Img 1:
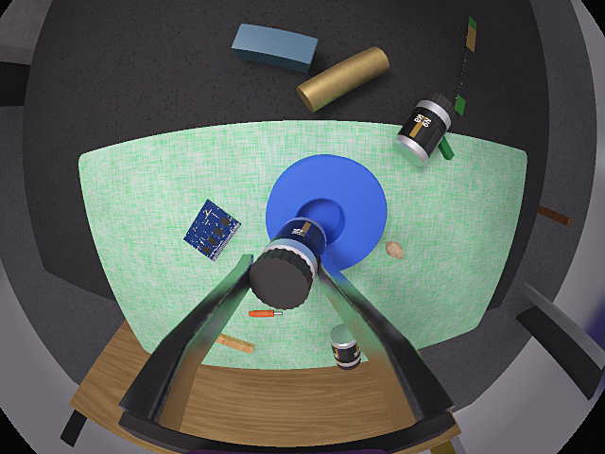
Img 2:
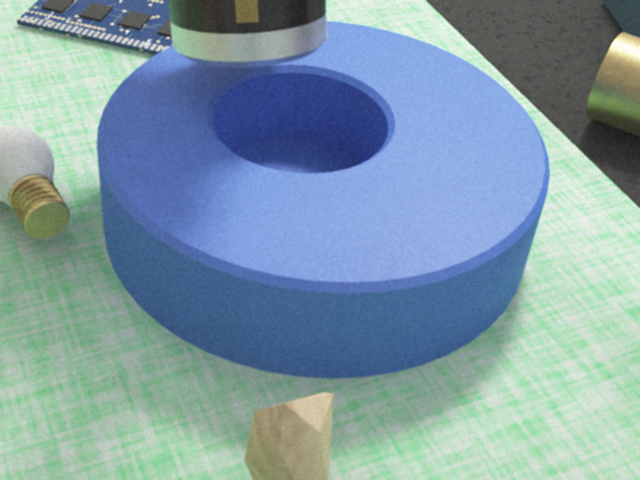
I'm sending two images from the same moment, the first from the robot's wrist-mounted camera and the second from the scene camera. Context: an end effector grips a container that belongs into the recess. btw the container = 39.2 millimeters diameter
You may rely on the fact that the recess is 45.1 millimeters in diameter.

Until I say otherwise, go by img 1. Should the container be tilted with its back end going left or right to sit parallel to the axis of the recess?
right
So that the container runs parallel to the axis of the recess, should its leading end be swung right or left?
left
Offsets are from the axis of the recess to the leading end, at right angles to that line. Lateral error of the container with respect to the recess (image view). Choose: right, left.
Left
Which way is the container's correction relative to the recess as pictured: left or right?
Right
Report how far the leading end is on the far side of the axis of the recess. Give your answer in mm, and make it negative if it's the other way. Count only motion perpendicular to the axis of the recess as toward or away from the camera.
+3.4
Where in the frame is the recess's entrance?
(320, 224)
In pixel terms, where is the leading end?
(303, 238)
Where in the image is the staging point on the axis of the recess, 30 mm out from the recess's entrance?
(326, 237)
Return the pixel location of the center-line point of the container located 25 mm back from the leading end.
(296, 251)
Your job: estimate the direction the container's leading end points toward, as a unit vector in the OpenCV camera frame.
[0.25, -0.29, 0.93]
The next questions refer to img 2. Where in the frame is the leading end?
(250, 47)
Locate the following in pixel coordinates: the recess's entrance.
(301, 115)
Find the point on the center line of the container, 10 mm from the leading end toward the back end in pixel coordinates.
(248, 8)
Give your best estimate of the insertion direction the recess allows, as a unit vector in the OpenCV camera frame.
[-0.08, 0.75, 0.66]
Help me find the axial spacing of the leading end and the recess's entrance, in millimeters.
11.8
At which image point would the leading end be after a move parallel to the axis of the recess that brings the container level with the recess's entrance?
(249, 86)
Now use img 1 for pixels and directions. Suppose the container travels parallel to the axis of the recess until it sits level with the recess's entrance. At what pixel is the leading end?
(302, 233)
